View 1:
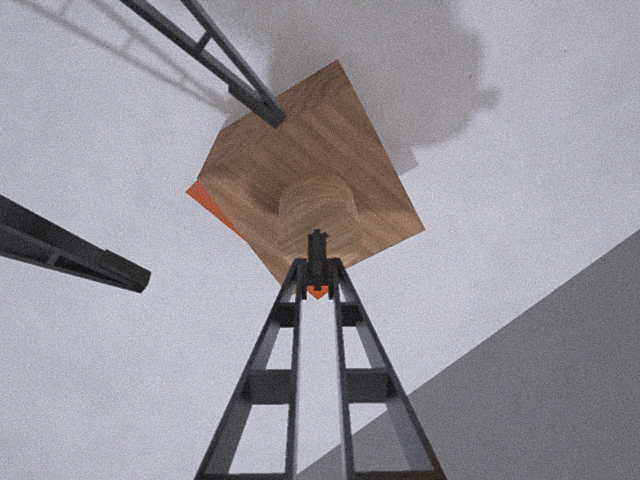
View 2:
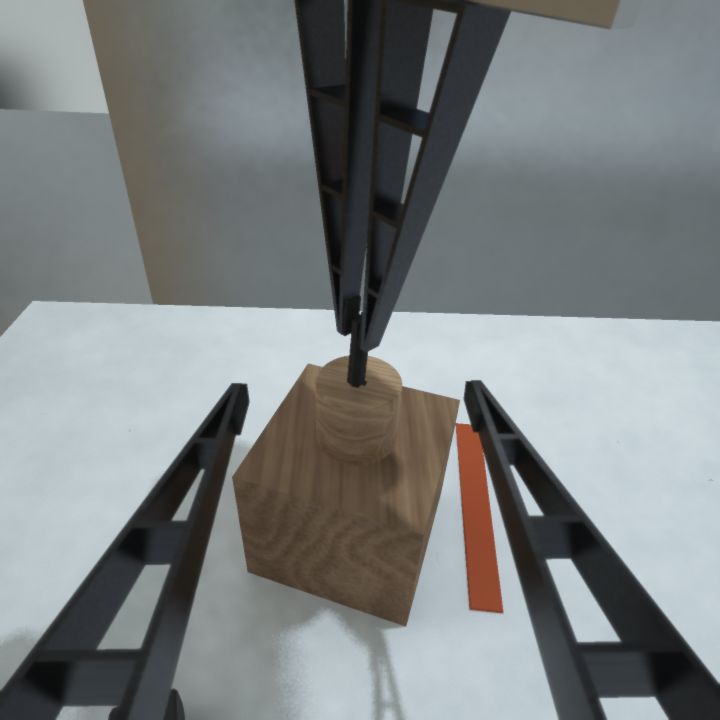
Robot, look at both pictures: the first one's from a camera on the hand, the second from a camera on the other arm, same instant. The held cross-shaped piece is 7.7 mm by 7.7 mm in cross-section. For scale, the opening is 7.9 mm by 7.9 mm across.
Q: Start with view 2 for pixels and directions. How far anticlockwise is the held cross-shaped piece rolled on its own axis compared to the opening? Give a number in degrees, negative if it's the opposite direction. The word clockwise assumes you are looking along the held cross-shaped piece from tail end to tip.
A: -29

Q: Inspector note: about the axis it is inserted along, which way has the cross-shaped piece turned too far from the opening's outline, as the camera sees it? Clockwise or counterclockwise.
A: clockwise

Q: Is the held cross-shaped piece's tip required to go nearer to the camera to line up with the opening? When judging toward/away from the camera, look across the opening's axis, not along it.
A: No

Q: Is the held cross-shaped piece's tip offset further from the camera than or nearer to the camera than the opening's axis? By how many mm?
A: Nearer, 3 mm

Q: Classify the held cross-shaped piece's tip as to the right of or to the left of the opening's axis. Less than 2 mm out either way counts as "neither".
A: neither
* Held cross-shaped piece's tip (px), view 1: (316, 236)
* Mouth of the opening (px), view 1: (319, 238)
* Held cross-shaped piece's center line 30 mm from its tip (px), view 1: (317, 279)
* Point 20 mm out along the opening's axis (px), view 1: (322, 263)
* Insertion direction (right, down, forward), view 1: [-0.05, -0.52, 0.85]
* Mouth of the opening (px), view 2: (357, 381)
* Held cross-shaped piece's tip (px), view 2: (355, 380)
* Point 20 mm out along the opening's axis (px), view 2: (359, 344)
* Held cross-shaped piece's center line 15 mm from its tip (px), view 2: (358, 353)
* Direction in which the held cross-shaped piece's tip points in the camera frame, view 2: [-0.08, 0.78, 0.62]
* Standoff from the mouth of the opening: 3 mm
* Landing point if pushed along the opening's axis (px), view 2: (355, 385)
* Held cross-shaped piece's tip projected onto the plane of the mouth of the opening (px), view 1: (316, 233)

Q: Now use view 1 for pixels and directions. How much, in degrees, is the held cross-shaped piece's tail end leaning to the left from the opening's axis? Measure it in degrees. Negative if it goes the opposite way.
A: 2

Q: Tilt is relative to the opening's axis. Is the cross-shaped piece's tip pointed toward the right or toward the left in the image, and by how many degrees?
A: Toward the right, 2°
